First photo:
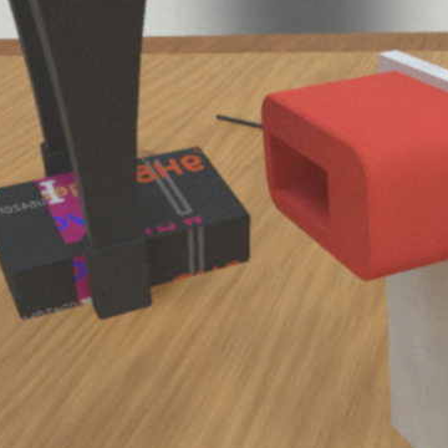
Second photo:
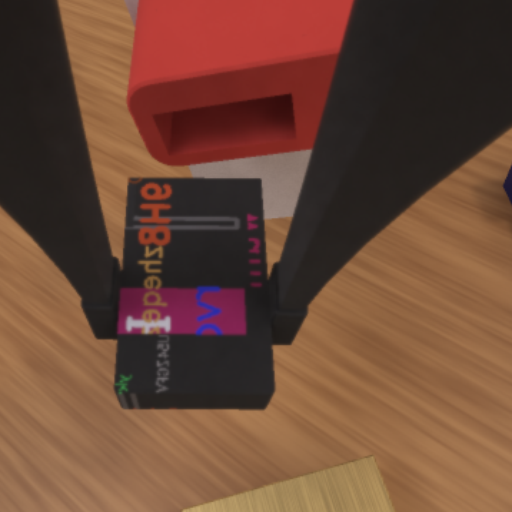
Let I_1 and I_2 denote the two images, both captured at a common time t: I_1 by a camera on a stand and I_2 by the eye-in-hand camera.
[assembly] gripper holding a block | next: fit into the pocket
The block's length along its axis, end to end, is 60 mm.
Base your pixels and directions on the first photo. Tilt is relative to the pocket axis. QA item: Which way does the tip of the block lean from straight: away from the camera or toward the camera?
The tip leans 2° away from the camera.
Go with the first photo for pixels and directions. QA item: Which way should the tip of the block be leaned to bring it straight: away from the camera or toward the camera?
The tip should be leaned 2° toward the camera.
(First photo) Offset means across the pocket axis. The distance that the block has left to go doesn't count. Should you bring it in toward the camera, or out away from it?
In toward the camera
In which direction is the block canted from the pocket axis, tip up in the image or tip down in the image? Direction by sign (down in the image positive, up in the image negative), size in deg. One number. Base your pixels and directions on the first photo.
-1
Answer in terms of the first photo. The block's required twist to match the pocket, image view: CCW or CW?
CCW
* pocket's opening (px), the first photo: (298, 181)
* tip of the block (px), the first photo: (224, 201)
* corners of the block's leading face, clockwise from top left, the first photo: (201, 149), (250, 215), (249, 257), (202, 189)
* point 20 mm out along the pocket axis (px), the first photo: (227, 197)
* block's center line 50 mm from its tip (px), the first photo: (38, 245)
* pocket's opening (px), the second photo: (225, 127)
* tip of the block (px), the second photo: (194, 193)
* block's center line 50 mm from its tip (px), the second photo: (194, 362)
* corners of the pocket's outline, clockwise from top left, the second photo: (151, 114), (291, 93), (296, 138), (169, 155)
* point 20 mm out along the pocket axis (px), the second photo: (224, 184)
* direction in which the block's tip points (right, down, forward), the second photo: [0.00, -0.90, 0.44]
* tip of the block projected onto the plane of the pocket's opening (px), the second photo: (196, 143)
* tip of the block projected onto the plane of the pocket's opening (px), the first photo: (285, 188)
